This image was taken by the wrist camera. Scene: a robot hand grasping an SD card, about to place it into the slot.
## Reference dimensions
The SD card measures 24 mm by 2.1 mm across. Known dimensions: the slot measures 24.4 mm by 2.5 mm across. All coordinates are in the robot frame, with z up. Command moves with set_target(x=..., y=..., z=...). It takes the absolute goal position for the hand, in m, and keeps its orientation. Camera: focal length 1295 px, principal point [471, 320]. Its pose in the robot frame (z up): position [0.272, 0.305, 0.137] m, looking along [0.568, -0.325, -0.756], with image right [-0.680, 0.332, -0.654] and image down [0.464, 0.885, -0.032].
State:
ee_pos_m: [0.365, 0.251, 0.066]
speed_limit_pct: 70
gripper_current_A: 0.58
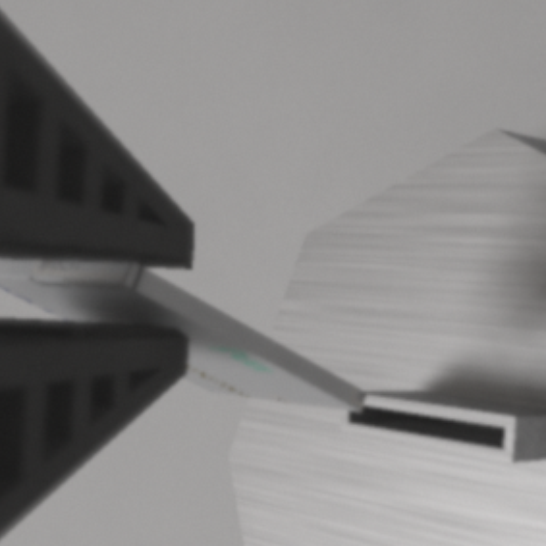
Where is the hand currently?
[0.365, 0.251, 0.066]

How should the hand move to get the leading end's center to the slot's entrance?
set_target(x=0.361, y=0.257, z=0.051)
